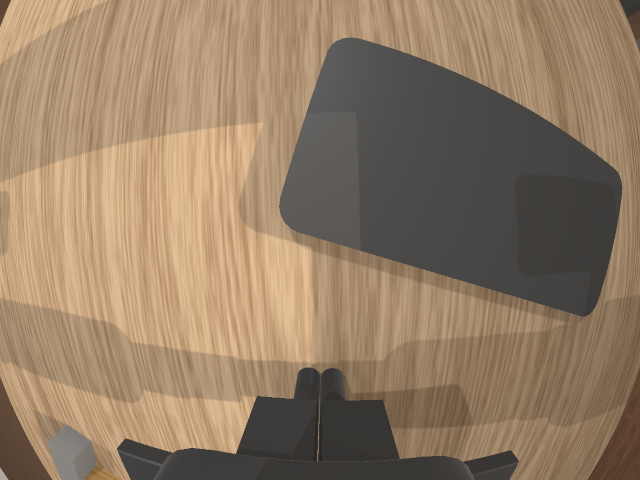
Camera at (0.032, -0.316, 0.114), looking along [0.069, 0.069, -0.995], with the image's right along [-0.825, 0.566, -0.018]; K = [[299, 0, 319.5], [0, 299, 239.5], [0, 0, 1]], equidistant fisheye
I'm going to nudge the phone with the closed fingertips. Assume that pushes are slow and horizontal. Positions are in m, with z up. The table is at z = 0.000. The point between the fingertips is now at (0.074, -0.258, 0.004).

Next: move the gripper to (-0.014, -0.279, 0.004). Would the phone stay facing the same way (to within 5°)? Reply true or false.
true
